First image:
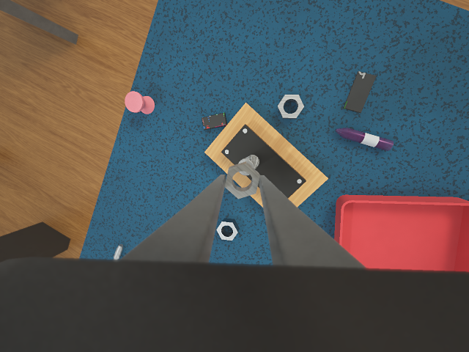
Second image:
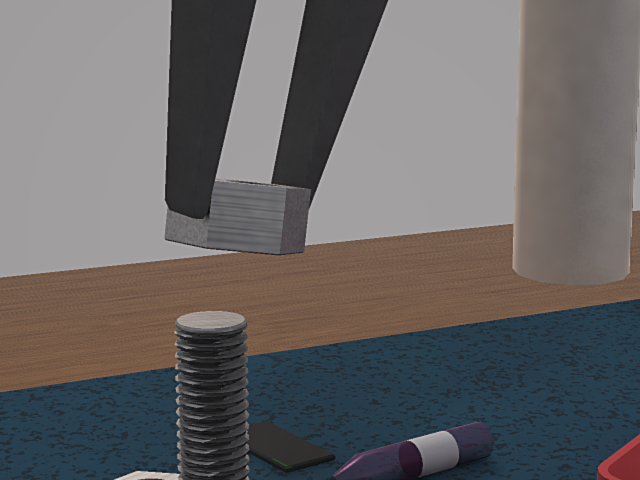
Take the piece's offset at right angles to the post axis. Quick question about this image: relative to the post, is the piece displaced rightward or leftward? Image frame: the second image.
It's displaced rightward.
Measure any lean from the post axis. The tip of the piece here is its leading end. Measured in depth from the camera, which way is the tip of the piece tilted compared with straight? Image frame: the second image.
Toward the camera
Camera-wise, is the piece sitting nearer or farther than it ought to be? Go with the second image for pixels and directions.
nearer
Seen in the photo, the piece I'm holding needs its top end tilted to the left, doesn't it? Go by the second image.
Yes
